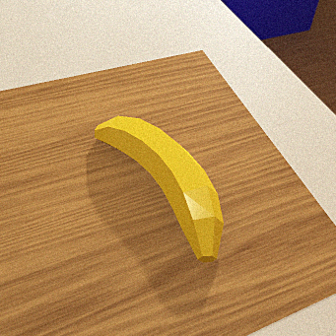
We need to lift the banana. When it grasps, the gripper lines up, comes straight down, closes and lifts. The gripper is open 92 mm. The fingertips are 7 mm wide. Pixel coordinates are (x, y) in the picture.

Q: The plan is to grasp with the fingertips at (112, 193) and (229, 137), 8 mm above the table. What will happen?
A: It's held firmly, and lifts cleanly.
